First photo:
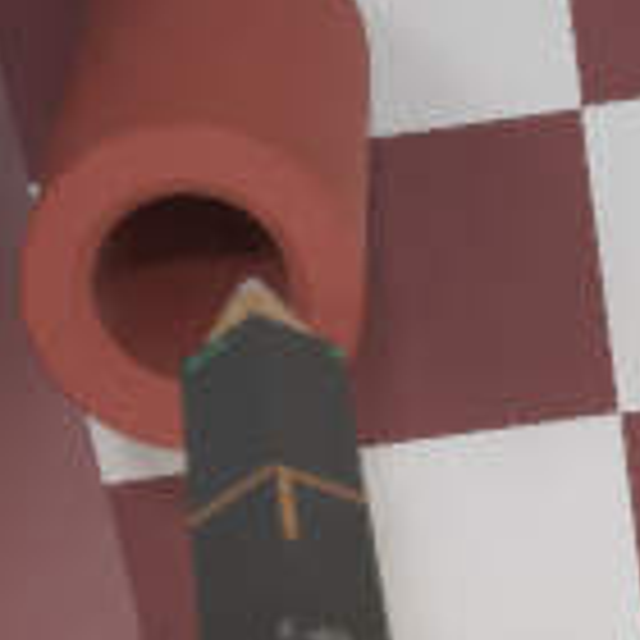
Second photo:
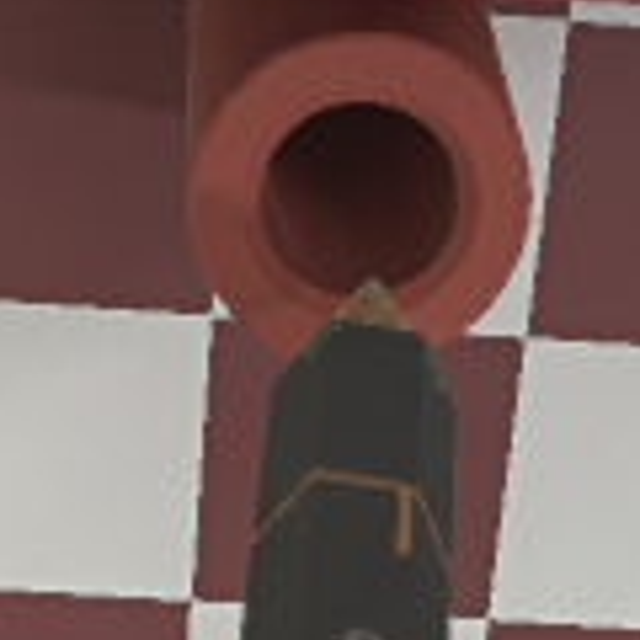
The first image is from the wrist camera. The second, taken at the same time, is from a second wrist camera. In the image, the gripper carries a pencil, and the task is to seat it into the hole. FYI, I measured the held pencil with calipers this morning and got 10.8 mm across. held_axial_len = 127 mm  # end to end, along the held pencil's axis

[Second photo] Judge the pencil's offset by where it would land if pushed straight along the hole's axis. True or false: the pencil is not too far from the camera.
False

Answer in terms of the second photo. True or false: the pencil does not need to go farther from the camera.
True

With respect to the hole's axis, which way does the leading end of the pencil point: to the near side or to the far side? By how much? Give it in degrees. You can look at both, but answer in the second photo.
3.8° to the near side

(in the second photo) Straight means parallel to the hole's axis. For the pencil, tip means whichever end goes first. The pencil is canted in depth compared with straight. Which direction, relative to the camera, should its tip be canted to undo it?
Away from the camera

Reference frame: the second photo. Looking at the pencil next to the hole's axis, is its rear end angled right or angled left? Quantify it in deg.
5.3° left

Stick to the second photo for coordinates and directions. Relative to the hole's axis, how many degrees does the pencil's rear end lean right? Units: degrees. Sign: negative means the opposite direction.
-5.3
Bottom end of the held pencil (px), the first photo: (251, 286)
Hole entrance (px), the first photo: (190, 296)
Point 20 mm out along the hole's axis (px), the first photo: (169, 433)
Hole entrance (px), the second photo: (360, 207)
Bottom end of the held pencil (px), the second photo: (372, 287)
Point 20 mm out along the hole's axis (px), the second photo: (376, 332)
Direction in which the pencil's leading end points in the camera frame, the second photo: [0.05, -0.63, 0.77]
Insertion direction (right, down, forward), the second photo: [-0.03, -0.57, 0.82]
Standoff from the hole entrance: 2.5 mm
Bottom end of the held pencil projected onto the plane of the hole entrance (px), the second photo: (370, 273)
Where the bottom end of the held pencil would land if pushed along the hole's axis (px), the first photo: (253, 271)

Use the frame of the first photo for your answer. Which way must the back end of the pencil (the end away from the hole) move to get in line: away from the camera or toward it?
Toward it

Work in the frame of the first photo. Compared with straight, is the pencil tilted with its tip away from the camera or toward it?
It's tilted with its tip toward the camera.

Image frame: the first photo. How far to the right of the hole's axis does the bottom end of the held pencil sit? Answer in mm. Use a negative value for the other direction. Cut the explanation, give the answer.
3.6

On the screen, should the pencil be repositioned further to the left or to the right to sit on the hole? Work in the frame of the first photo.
It should be repositioned further to the left.
